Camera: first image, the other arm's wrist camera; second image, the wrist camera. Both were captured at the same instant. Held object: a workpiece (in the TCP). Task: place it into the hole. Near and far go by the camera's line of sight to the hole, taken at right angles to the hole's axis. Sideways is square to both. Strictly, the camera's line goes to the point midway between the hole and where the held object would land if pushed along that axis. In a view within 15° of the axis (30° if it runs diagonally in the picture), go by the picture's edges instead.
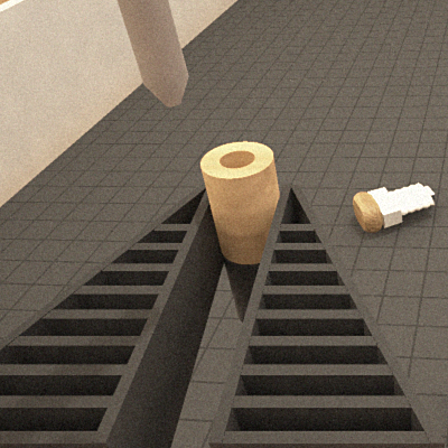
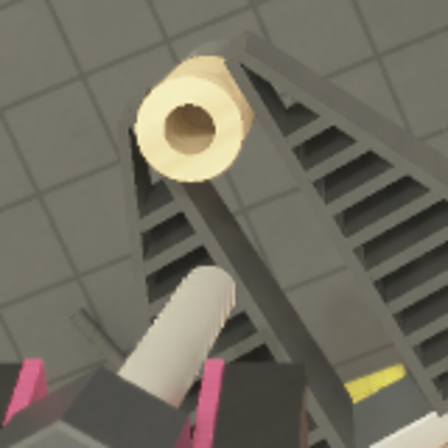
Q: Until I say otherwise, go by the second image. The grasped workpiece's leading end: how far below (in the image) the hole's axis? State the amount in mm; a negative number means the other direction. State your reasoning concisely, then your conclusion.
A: Tip at [214, 283], hole at [189, 129]
Gap along the axis ≈ 21.1 mm
Pushed straight in, it lands at [231, 241]
Its miss has a component of 112.2 px down in the image
Scale that way ≈ 6.83 px/mm
Offset = 112.2 / 6.83 = 16.4 mm
So: +16.4
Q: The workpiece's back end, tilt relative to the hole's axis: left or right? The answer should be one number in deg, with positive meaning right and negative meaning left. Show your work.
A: Tip at [214, 283]
50 mm back along its center line: [124, 429]
If it were straight, that would be at [154, 432]
The difference has a component of 30.1 px left
At about 10.45 px/mm, that's 30.1 / 10.45 = 2.9 mm
Its back end leans asin(2.9 / 50) = 3° that way, so its tip points right
So: -3
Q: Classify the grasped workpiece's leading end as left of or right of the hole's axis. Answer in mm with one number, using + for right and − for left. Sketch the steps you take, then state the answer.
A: Tip at [214, 283], hole at [189, 129]
Gap along the axis ≈ 21.1 mm
Pushed straight in, it lands at [231, 241]
Its miss has a component of 39.9 px right
Scale that way ≈ 7.0 px/mm
Offset = 39.9 / 7.0 = 5.7 mm
So: +5.7
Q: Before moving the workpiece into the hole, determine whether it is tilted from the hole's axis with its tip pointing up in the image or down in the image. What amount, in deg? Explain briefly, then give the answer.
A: Tip at [214, 283]
50 mm back along its center line: [124, 429]
If it were straight, that would be at [154, 432]
The difference has a component of 3.3 px up in the image
At about 9.92 px/mm, that's 3.3 / 9.92 = 0.3 mm
Its back end leans asin(0.3 / 50) = 0° that way
So: 0°
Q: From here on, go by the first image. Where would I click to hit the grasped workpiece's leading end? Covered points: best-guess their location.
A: [173, 103]
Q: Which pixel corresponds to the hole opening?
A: [237, 159]
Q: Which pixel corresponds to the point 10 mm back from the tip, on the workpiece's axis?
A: [156, 45]
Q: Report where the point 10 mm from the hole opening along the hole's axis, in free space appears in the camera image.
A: [228, 116]
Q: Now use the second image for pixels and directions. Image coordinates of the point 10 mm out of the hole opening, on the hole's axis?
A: [179, 143]
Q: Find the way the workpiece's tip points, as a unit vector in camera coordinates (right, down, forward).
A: [0.04, -0.15, 0.99]
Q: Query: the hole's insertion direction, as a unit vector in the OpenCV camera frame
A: [-0.02, -0.16, 0.99]
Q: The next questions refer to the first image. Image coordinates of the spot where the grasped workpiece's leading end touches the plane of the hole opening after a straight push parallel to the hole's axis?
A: [199, 205]
